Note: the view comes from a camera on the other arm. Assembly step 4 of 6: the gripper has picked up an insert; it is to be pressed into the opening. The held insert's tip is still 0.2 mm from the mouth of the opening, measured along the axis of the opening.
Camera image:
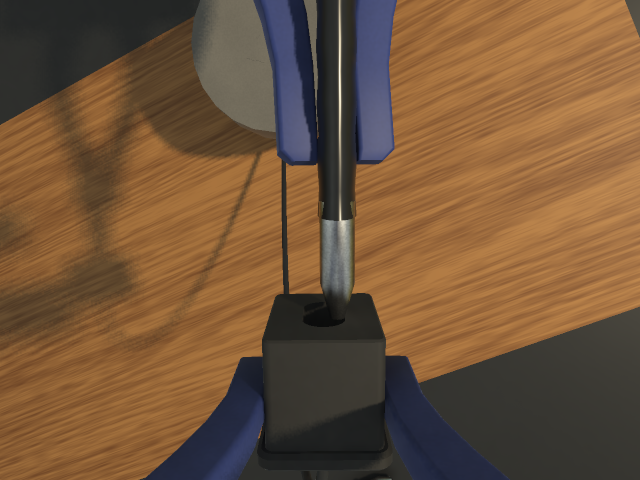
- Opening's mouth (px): (323, 313)
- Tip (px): (337, 314)
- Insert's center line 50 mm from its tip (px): (336, 43)
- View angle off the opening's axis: 71°
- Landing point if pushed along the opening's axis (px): (337, 315)
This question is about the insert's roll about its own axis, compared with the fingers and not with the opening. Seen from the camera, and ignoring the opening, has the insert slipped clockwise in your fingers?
Yes
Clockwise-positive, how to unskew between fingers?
-13°
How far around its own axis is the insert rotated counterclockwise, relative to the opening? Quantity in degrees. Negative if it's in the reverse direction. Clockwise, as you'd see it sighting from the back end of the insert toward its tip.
-1
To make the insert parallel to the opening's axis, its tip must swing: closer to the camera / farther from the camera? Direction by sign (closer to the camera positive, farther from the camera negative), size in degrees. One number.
0
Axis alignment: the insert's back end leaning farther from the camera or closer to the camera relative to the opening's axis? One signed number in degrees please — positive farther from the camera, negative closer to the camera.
0
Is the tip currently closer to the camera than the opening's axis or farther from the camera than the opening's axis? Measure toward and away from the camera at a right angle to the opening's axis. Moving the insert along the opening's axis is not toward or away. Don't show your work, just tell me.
Closer
